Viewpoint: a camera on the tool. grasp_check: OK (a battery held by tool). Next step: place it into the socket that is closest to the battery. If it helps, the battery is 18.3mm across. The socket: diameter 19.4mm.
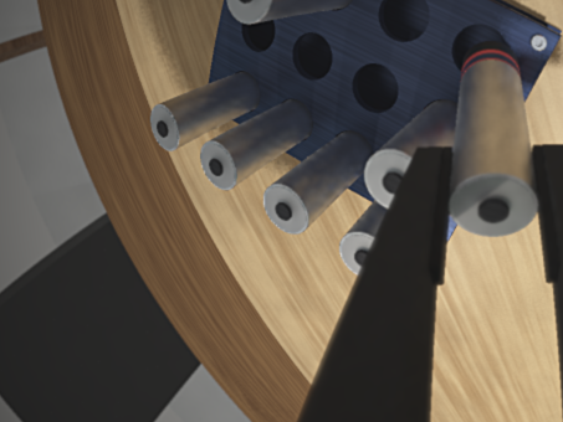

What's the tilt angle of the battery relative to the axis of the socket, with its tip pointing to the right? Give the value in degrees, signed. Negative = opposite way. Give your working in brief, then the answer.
Tip at (490,65)
50 mm back along its center line: (492,161)
If it were straight, that would be at (449,106)
The difference has a component of 40.0 px to the right
At about 4.43 px/mm, that's 40.0 / 4.43 = 9.0 mm
Its rear end leans asin(9.0 / 50) = 10° that way, so its tip points to the left
So: -10
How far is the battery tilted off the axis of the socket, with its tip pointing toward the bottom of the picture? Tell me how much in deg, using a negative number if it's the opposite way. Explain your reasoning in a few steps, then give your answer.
Tip at (490,65)
50 mm back along its center line: (492,161)
If it were straight, that would be at (449,106)
The difference has a component of 56.6 px toward the bottom of the picture
At about 4.25 px/mm, that's 56.6 / 4.25 = 13.3 mm
Its rear end leans asin(13.3 / 50) = 15° that way, so its tip points toward the top of the picture
So: -15
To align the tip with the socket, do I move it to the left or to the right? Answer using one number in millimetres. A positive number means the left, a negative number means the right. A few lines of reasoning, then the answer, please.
Tip at (490,65), socket at (479,52)
Gap along the axis ≈ 5.8 mm
Pushed straight in, it lands at (493,62)
Its miss has a component of 14.0 px to the right
Scale that way ≈ 2.9 px/mm
Offset = 14.0 / 2.9 = 4.8 mm
So: 4.8
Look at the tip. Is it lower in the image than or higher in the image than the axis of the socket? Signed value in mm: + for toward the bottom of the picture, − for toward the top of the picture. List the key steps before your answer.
Tip at (490,65), socket at (479,52)
Gap along the axis ≈ 5.8 mm
Pushed straight in, it lands at (493,62)
Its miss has a component of 10.4 px toward the bottom of the picture
Scale that way ≈ 2.87 px/mm
Offset = 10.4 / 2.87 = 3.6 mm
So: 3.6
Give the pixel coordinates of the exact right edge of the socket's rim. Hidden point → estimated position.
(507,52)
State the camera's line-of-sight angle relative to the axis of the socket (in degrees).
14°
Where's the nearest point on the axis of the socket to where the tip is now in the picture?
(475,54)
